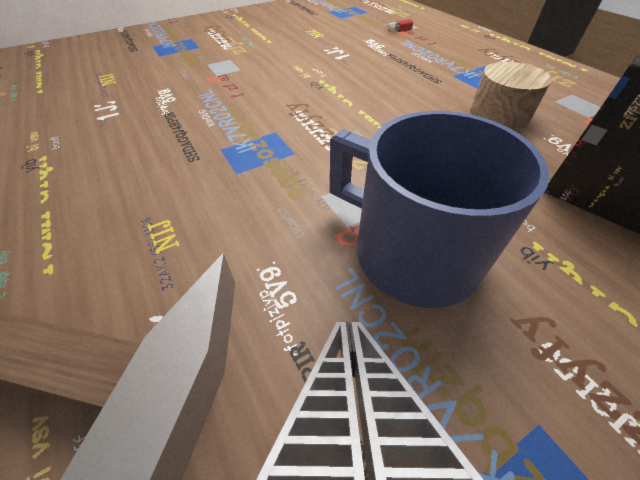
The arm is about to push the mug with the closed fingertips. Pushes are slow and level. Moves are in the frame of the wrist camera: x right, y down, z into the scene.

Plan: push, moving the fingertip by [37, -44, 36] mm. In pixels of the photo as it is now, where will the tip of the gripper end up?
[410, 234]

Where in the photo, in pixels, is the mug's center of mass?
[421, 214]

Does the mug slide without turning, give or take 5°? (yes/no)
yes
